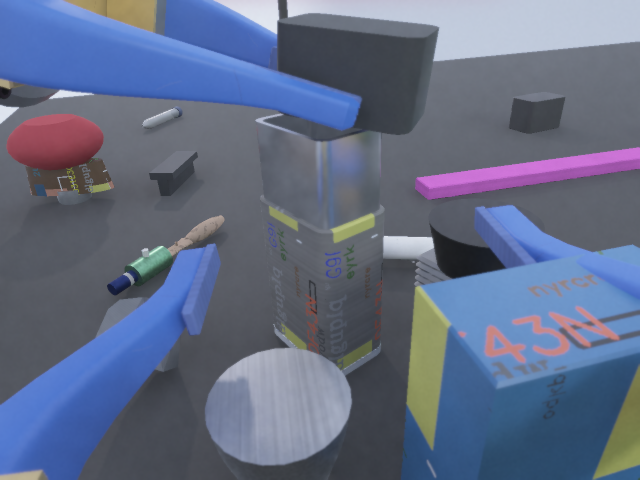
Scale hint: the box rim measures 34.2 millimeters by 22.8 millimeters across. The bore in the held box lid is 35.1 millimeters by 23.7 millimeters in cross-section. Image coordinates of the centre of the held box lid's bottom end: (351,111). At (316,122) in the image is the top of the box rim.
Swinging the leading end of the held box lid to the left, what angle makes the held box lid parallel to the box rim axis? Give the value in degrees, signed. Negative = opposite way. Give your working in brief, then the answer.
Leading end at (351,111)
20 mm back along its center line: (358,33)
If it were straight, that would be at (351,32)
The difference has a component of 7.3 px to the right
At about 3.93 px/mm, that's 7.3 / 3.93 = 1.9 mm
Its tail end leans asin(1.9 / 20) = 5° that way, so its leading end points to the left
=> -5
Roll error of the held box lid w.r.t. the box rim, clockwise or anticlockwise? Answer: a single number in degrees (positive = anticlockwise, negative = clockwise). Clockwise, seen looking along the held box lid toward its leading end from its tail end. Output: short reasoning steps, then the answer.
Across its leading end, its midline runs from (291,101) to (418,122)
Matched to the box rim, that would run from (311,95) to (400,131)
So it's rolled about 30° anticlockwise
=> +30
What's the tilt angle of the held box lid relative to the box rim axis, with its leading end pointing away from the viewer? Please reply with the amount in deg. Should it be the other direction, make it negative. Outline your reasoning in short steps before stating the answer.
If it were straight, the held box lid would be seen about 77° from end-on
It's seen about 73° from end-on
Its tail end leans 77 - 73 = 4° toward the viewer, so its leading end points away from the viewer
=> +4
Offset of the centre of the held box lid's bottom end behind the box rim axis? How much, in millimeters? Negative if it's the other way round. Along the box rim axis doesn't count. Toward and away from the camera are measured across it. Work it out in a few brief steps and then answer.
Leading end at (351,111), box rim at (316,122)
Gap along the axis ≈ 3.3 mm
Pushed straight on, it lands at (351,123)
Its miss has a component of 2.0 px toward the viewer
Scale that way ≈ 0.9 px/mm
Offset = 2.0 / 0.9 = 2.2 mm
=> -2.2
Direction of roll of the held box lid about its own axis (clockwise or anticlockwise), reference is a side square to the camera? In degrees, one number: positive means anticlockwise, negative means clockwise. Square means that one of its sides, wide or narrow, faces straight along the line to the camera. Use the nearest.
-17
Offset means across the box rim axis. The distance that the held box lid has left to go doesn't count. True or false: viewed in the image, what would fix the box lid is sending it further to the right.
False
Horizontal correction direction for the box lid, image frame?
left
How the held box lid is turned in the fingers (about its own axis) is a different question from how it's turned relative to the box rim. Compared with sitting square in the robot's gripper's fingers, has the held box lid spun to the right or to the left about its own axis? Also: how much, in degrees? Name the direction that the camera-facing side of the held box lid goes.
Left, 11 degrees
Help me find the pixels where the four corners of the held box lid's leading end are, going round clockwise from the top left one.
(270,113), (308,91), (426,110), (407,137)
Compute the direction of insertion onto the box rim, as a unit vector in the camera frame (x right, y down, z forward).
[0.04, 0.88, 0.48]
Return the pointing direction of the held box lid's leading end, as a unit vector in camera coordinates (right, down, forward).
[-0.05, 0.84, 0.54]
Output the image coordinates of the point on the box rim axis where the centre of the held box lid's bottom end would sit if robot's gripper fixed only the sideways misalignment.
(315,111)
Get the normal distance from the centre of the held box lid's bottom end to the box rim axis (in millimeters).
10.4 mm
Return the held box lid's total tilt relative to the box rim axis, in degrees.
7 degrees
